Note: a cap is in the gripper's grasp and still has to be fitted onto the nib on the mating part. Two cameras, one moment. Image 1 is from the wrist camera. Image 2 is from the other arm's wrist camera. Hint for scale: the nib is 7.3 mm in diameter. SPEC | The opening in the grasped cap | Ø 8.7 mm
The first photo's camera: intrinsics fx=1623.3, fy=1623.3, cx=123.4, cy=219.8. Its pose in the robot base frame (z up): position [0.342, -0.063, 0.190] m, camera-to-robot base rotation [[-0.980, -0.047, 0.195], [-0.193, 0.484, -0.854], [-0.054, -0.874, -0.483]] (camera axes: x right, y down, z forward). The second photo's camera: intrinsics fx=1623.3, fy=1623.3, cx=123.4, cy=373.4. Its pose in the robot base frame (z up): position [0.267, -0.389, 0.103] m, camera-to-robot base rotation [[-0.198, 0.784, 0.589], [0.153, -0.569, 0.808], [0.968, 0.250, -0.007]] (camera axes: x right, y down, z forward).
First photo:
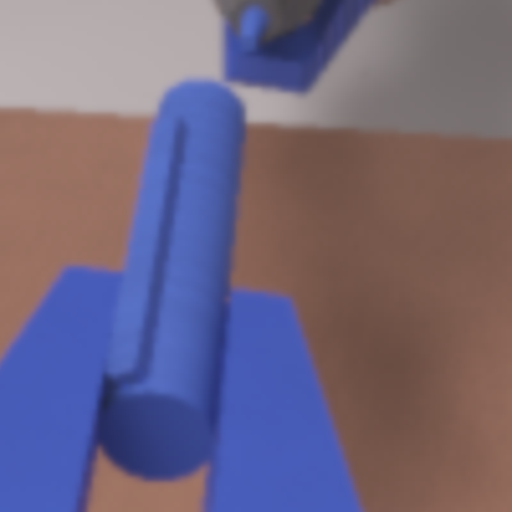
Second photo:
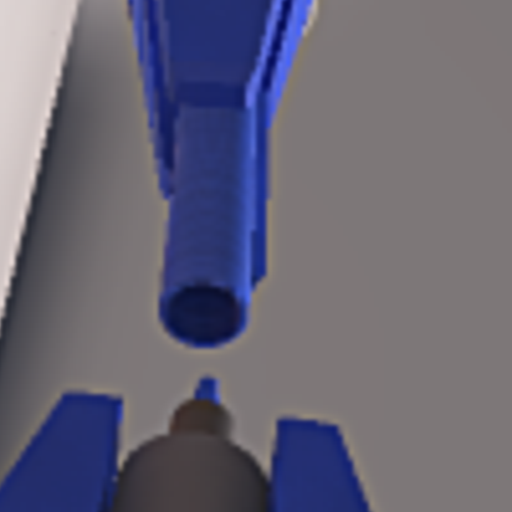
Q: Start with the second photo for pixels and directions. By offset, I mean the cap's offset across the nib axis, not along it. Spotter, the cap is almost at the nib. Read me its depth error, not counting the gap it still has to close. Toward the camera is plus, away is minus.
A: -3.1 mm
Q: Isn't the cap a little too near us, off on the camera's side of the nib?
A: No
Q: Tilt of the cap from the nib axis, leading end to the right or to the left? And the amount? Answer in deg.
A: 3° right
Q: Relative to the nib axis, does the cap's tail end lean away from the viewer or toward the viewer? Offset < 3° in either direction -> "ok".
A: Toward
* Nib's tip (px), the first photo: (248, 43)
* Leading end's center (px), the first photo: (201, 116)
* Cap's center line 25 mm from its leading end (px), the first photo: (184, 238)
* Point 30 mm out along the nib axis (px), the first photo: (213, 158)
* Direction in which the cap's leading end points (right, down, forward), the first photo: [0.11, -0.56, 0.82]
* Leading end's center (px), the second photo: (203, 314)
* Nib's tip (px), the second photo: (207, 384)
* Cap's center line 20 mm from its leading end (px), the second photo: (210, 215)
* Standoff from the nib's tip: 17.7 mm
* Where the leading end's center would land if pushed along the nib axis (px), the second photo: (189, 405)
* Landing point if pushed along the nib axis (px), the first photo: (223, 51)
